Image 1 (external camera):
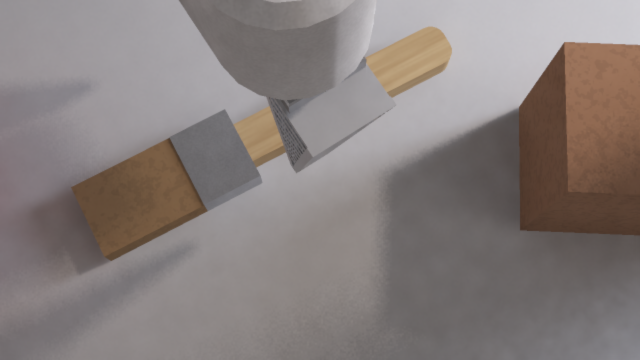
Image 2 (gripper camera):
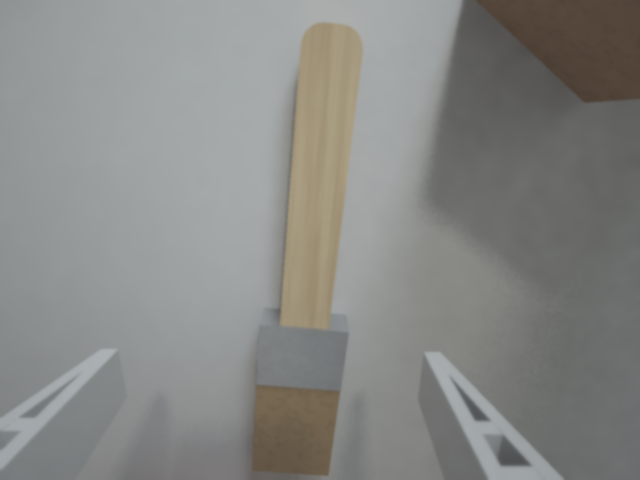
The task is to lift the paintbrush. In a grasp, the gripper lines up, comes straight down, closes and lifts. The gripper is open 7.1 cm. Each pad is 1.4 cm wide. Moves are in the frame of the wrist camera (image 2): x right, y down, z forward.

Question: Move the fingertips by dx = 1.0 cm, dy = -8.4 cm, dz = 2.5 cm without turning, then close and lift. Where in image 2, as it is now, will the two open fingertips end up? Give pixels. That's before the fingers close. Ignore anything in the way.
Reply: (201, 70) and (431, 75)

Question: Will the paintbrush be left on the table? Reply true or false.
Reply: false
